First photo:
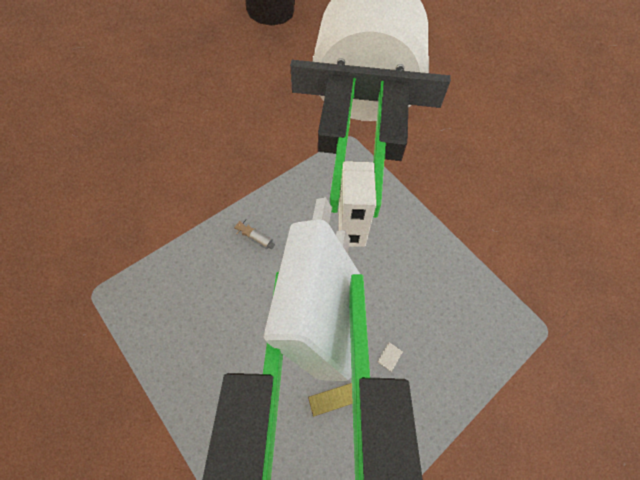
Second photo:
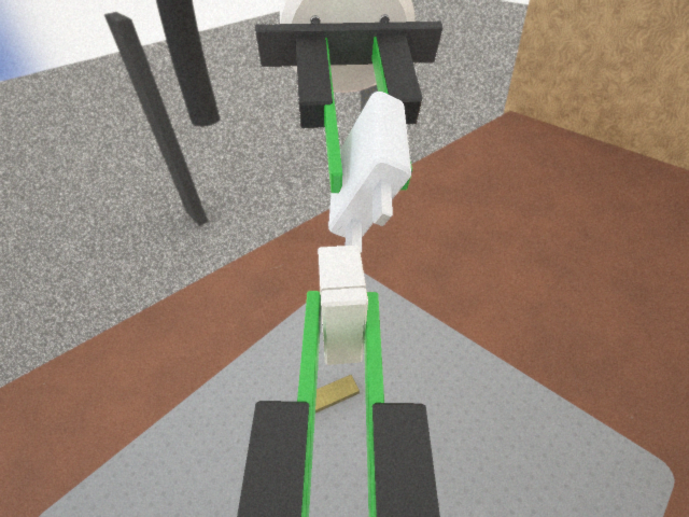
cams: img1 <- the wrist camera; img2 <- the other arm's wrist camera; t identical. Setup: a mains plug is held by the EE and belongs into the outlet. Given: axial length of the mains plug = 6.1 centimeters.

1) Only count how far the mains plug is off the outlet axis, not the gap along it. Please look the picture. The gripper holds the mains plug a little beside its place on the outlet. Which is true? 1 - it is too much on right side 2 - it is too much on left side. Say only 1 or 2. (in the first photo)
2

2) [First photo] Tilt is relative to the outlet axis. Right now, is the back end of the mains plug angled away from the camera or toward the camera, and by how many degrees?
Toward the camera, 5 degrees

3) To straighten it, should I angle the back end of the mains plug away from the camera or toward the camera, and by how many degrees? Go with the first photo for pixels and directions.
Away from the camera, 5 degrees

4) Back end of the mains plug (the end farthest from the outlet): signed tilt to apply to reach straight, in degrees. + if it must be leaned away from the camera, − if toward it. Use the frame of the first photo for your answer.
5°

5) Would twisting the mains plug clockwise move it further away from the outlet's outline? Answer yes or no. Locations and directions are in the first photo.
No

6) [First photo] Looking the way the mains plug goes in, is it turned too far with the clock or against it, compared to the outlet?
Against it

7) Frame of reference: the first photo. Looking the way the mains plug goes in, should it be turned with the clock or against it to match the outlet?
With it

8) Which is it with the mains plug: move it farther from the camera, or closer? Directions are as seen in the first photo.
Move it farther from the camera, 16.4 mm.

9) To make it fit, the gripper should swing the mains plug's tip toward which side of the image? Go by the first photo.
Left

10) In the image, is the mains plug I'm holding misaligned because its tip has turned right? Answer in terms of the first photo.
Yes

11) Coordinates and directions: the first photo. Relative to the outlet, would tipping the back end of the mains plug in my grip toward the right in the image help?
Yes

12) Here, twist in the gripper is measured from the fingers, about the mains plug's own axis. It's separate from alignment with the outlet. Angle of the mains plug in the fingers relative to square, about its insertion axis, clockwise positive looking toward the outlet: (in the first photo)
-24°
